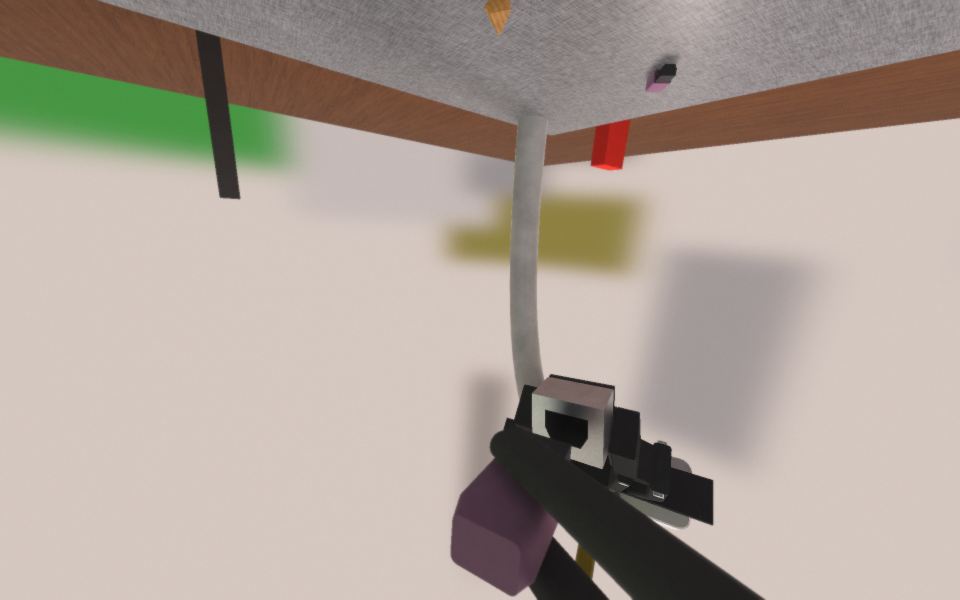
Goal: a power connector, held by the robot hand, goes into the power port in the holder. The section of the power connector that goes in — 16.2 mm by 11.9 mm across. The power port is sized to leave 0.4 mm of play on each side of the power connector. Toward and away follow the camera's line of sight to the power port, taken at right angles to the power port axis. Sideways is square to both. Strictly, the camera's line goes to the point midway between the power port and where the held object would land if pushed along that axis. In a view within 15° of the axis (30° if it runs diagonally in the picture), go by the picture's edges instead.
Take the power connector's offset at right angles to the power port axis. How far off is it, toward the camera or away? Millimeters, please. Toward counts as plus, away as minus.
-3.7 mm
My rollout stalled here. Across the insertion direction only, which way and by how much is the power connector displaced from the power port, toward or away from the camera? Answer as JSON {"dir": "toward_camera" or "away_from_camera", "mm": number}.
{"dir": "away_from_camera", "mm": 3.7}
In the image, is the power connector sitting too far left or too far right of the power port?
Left
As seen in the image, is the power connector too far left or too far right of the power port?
Too far left
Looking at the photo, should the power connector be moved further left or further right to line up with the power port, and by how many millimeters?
Further right, 1.0 mm
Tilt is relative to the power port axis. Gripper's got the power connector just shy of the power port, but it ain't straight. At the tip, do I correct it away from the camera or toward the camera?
Toward
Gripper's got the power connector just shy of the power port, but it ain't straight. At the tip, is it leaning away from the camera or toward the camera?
Away
